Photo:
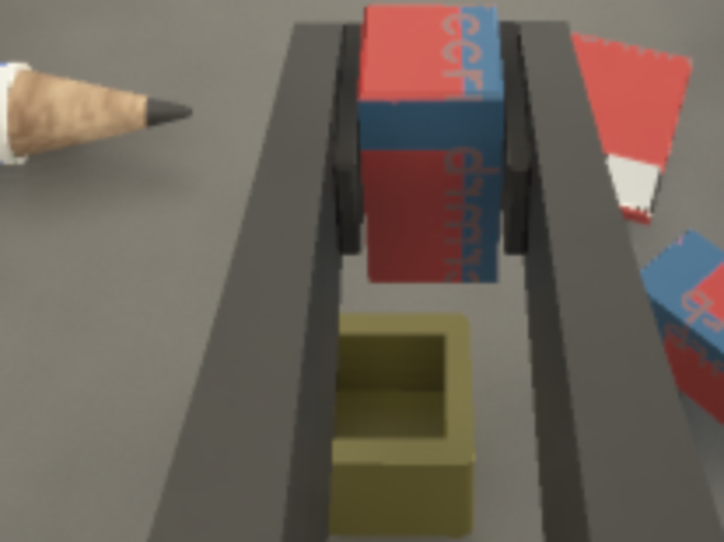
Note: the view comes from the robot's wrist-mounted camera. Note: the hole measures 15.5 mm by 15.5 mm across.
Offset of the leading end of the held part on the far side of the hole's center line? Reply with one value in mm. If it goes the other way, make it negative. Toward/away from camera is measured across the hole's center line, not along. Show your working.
Tip at (432, 234), hole at (387, 384)
Gap along the axis ≈ 32.4 mm
Pushed straight in, it lands at (434, 405)
Its miss has a component of 22.1 px nearer to the camera
Scale that way ≈ 6.89 px/mm
Offset = 22.1 / 6.89 = 3.2 mm
Answer: -3.2
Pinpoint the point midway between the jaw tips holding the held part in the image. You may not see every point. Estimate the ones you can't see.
(430, 63)
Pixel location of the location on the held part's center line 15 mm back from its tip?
(431, 141)
